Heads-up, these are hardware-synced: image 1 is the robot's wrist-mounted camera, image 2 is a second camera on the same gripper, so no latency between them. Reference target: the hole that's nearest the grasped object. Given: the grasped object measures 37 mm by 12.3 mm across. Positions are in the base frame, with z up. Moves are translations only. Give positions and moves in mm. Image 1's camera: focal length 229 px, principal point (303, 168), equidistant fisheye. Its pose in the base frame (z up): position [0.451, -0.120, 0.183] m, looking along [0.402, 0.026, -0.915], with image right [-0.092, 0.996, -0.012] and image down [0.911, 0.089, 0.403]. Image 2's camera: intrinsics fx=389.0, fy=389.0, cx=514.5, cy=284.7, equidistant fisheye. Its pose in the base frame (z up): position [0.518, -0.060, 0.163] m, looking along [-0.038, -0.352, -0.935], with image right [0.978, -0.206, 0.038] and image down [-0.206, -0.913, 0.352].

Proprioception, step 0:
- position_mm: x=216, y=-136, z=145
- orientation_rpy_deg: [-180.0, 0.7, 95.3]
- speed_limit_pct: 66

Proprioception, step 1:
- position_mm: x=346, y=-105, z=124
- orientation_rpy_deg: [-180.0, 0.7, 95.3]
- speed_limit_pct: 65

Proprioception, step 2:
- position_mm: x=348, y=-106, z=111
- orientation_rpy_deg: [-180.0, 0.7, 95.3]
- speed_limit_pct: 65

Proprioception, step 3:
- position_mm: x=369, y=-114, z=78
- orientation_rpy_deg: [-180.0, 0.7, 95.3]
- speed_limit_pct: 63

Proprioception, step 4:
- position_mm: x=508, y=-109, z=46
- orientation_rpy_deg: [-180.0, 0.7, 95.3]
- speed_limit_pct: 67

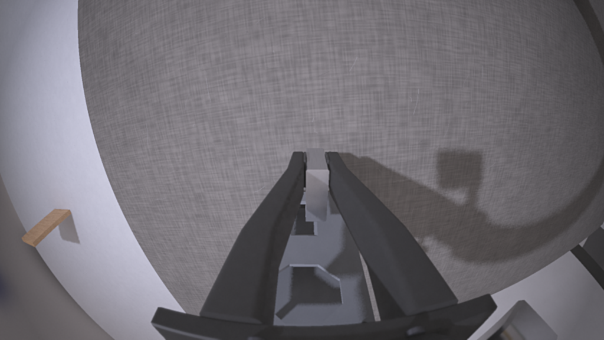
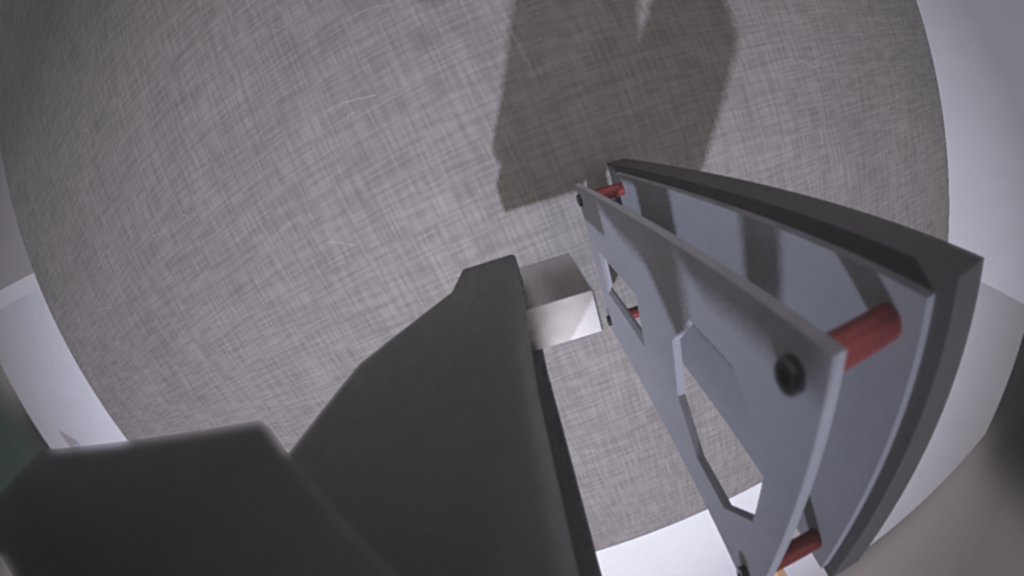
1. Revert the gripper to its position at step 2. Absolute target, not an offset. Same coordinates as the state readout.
x=348, y=-106, z=111
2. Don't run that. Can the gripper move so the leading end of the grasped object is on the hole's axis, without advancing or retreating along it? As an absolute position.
x=509, y=-116, z=44
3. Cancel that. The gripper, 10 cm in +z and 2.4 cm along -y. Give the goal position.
x=508, y=-133, z=146
